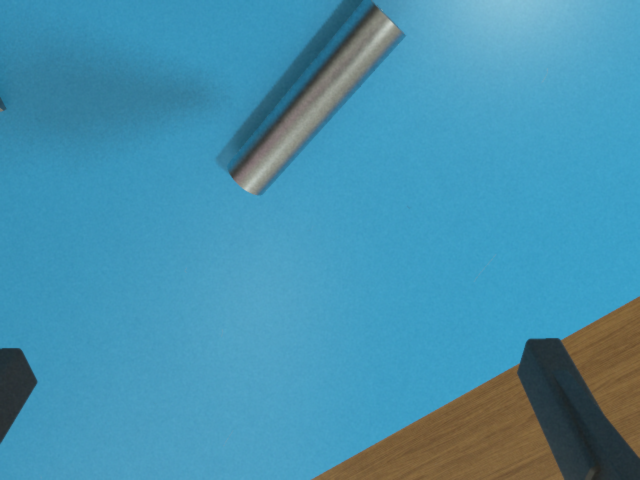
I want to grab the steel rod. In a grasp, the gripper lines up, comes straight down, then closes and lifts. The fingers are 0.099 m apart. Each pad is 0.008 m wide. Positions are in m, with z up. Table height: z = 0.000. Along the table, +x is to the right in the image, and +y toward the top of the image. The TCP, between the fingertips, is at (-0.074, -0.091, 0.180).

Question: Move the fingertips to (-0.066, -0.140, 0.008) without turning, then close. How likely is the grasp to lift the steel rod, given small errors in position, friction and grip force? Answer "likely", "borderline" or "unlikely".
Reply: unlikely
